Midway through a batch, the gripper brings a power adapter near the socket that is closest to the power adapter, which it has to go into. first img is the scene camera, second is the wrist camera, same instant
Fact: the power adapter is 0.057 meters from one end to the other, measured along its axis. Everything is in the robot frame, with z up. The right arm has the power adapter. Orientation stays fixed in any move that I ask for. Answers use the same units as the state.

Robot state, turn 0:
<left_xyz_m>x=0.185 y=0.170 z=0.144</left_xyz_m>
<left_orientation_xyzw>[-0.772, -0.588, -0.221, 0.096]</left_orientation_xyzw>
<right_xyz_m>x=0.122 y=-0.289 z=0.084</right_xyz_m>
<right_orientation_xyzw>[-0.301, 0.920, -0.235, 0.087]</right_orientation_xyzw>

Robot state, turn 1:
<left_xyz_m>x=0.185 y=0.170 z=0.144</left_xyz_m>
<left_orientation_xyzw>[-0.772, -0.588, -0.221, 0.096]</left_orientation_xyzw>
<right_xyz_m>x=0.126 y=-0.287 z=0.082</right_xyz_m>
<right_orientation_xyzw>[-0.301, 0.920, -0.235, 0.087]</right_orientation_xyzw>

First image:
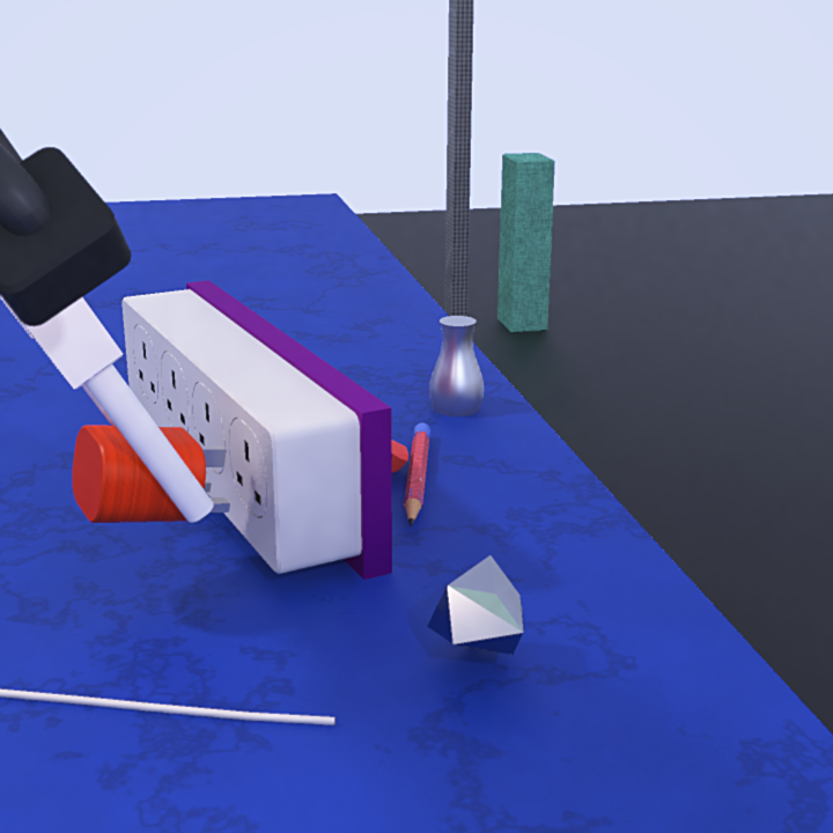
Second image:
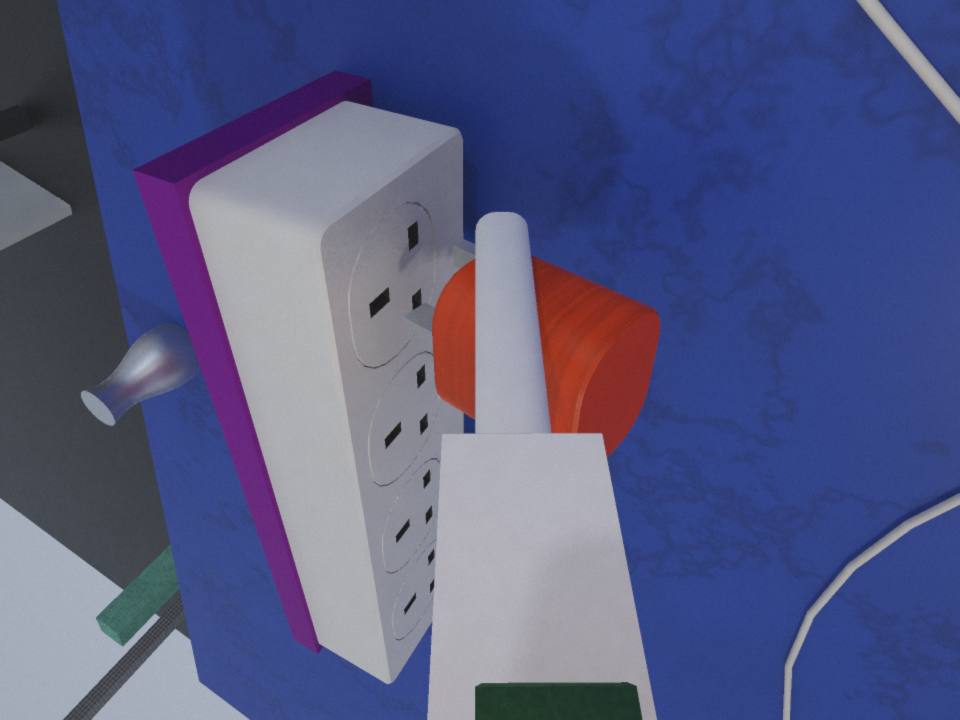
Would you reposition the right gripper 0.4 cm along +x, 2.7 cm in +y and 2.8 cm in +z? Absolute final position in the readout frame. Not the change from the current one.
x=0.130 y=-0.260 z=0.110
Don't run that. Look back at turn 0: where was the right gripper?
x=0.122 y=-0.289 z=0.084
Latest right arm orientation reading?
[-0.301, 0.920, -0.235, 0.087]
